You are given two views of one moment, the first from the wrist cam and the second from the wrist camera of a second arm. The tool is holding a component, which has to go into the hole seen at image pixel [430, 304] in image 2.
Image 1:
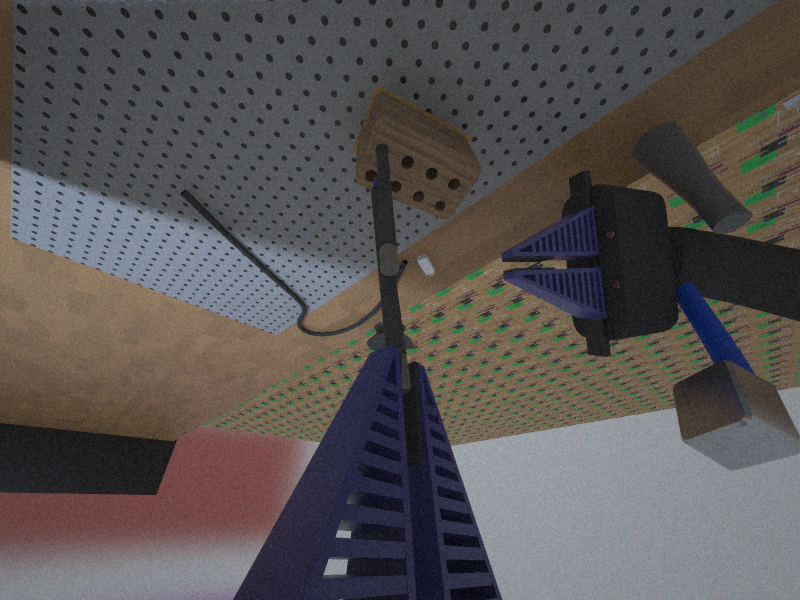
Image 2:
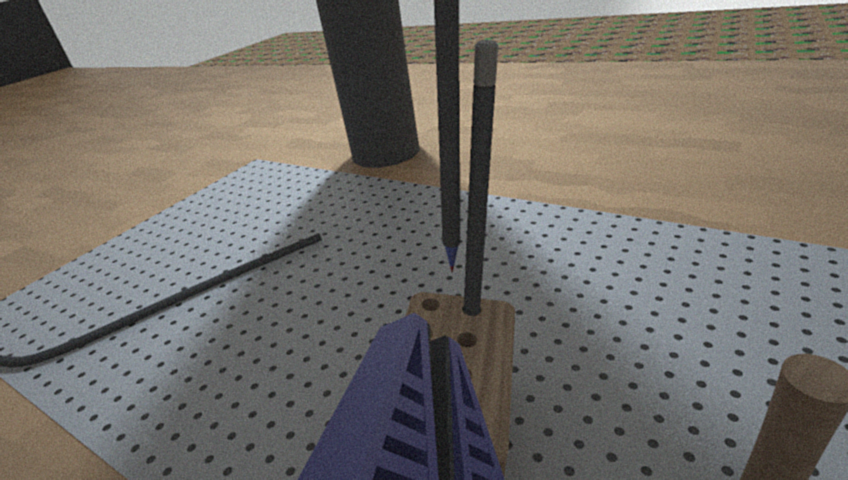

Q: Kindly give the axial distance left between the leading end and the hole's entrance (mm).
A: 19.4
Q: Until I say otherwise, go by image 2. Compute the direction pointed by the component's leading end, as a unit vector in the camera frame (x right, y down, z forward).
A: [0.05, 0.79, 0.61]
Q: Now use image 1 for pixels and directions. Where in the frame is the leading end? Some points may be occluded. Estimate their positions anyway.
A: (375, 177)
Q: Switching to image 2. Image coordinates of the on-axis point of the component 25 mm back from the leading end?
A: (451, 225)
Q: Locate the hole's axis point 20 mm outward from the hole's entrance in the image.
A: (430, 270)
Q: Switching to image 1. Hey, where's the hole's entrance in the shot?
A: (371, 176)
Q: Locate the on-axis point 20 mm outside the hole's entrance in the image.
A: (371, 190)
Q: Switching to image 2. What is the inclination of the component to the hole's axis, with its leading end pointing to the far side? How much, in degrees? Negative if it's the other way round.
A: +3
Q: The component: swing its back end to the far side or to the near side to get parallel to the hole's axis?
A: Far side
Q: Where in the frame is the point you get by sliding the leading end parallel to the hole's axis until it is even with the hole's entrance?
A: (451, 305)
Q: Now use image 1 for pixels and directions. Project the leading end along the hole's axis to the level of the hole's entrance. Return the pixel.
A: (375, 163)
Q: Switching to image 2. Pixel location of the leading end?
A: (452, 272)
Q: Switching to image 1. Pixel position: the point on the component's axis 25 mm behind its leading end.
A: (378, 200)
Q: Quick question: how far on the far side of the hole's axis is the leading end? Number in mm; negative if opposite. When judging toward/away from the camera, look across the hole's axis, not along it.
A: -9.0
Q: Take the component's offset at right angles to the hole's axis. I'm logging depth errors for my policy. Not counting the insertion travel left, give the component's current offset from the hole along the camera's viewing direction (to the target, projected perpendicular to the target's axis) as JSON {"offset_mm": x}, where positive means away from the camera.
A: {"offset_mm": -9.0}
